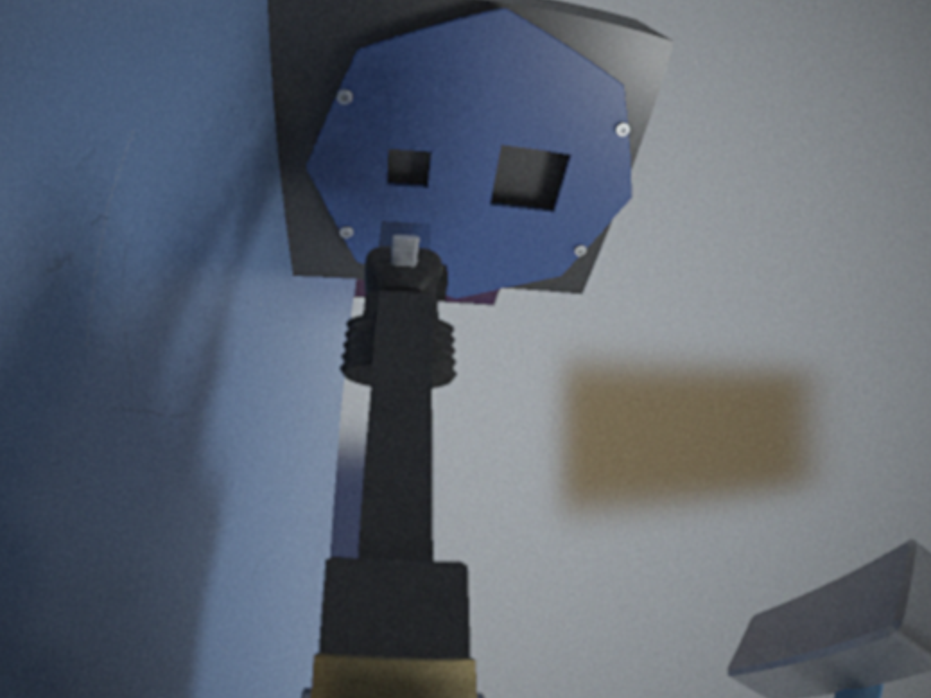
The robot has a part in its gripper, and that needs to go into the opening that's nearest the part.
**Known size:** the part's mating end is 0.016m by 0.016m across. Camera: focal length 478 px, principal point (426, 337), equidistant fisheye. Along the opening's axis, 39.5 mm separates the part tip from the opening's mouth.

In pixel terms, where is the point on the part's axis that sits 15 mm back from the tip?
(403, 269)

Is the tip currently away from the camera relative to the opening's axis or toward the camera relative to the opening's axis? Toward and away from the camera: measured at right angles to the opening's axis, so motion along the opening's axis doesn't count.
Away

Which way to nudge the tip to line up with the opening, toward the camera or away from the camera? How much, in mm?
5.8 mm toward

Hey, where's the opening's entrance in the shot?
(408, 168)

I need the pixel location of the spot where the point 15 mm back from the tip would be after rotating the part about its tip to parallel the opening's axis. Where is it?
(403, 269)

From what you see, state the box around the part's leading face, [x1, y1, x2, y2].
[381, 221, 429, 259]

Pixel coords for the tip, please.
(404, 240)

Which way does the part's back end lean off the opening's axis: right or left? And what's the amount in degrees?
0 degrees

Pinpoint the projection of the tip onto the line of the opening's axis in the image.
(405, 226)

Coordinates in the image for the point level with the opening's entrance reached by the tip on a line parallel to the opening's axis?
(407, 181)
